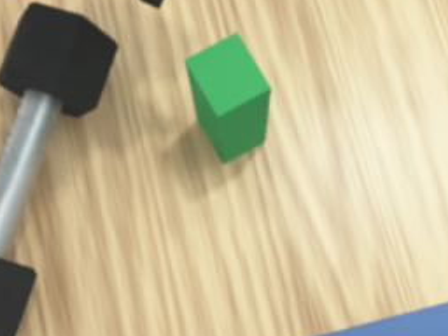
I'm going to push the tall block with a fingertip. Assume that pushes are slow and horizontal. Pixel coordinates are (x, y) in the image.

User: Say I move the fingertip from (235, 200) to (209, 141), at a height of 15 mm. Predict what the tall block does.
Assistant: It slides, and turns clockwise by about 35° (seen from above).
